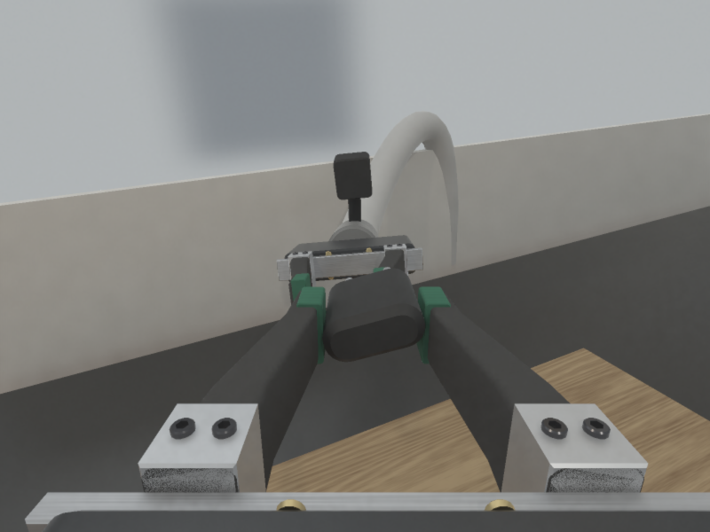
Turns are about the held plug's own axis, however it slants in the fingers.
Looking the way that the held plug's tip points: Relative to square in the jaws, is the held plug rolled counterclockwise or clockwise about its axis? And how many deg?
Counterclockwise, 17°

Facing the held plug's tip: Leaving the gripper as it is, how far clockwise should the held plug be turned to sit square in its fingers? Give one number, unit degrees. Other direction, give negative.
-17

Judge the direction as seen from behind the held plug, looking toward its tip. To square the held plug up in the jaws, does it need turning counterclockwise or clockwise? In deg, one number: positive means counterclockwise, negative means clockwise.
-17
